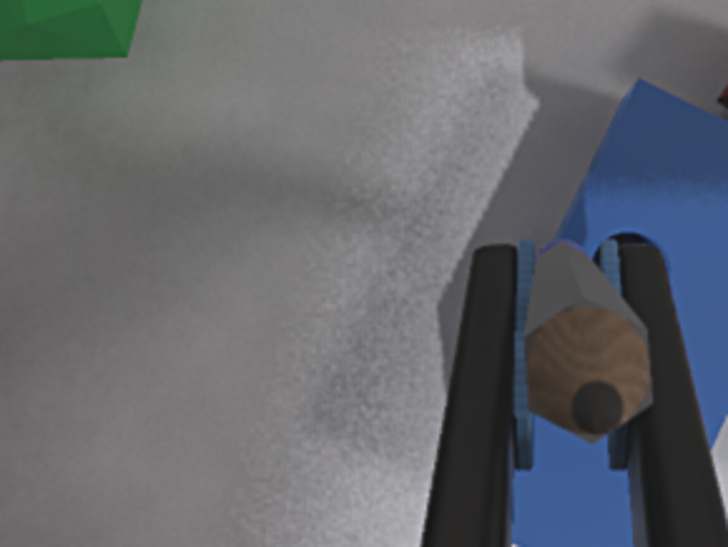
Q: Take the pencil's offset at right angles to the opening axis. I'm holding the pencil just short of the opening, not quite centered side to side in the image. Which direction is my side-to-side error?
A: Leftward.

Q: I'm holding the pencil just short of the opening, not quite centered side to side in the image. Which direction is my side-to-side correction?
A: Rightward.

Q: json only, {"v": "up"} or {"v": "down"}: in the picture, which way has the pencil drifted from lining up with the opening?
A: {"v": "up"}
